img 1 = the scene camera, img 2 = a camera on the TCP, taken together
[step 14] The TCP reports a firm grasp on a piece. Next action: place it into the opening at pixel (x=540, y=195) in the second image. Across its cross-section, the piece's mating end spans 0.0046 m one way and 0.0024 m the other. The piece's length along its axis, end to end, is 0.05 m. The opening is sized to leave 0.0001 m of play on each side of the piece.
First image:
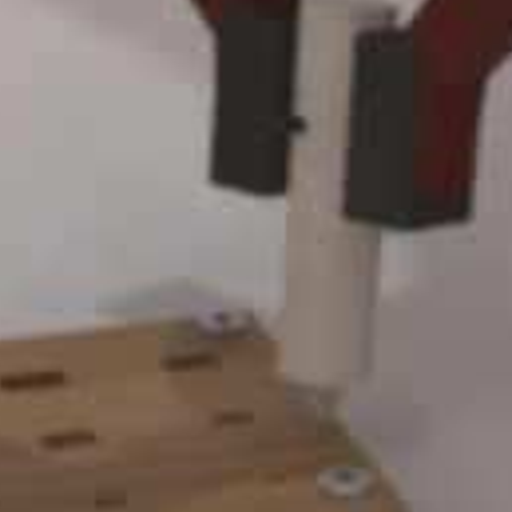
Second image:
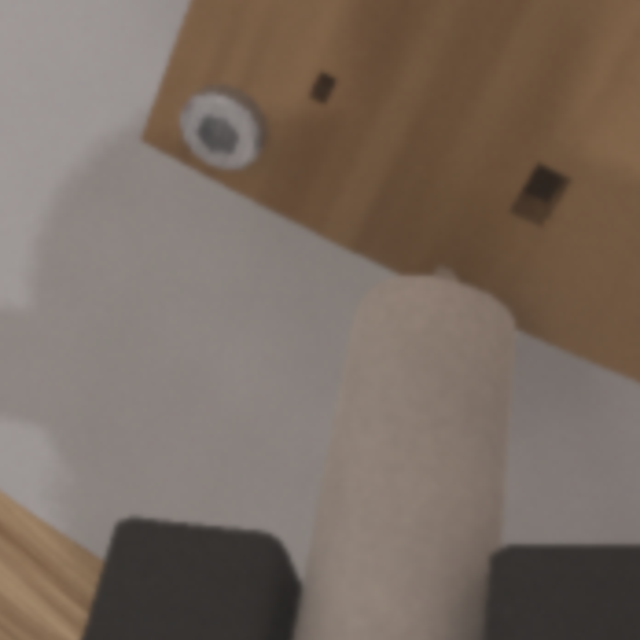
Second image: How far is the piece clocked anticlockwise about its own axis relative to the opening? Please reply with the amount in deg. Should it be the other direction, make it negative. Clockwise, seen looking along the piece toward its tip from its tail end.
3
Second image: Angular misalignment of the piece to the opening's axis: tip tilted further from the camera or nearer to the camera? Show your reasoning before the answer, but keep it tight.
Tip at (440, 275)
20 mm back along its center line: (410, 509)
If it were straight, that would be at (370, 474)
The difference has a component of 25.4 px further from the camera
At about 10.17 px/mm, that's 25.4 / 10.17 = 2.5 mm
Its tail end leans asin(2.5 / 20) = 7° that way, so its tip points nearer to the camera
Answer: nearer
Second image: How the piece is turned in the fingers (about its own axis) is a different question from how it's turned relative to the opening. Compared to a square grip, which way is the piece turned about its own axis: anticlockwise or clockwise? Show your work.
Across its tip, its midline runs from (434, 273) to (447, 277)
Square in the fingers, that would run from (434, 275) to (447, 276)
So it's rolled about 24° clockwise
Answer: clockwise
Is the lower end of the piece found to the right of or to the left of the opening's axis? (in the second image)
left
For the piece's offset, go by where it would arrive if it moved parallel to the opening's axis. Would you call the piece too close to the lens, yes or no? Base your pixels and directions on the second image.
No
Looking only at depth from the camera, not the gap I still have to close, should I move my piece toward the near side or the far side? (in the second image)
Toward the near side.
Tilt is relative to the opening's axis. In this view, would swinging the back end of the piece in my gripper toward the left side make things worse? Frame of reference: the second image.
No
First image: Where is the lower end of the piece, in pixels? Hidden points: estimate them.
(321, 416)
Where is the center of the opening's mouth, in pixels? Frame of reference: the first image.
(232, 418)
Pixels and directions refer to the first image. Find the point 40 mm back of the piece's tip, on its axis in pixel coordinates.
(344, 83)
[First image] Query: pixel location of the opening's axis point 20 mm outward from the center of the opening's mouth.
(236, 261)
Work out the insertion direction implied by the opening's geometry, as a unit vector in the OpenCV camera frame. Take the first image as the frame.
[-0.03, 0.94, 0.34]
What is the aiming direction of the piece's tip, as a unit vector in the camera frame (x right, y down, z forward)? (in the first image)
[-0.07, 0.98, 0.16]
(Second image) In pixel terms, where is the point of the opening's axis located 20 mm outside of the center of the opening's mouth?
(486, 395)
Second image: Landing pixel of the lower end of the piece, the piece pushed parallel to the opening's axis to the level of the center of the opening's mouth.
(441, 273)
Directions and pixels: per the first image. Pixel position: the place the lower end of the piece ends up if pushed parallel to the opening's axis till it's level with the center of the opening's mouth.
(320, 419)
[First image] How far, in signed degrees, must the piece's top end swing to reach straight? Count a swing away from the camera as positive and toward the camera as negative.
-11°
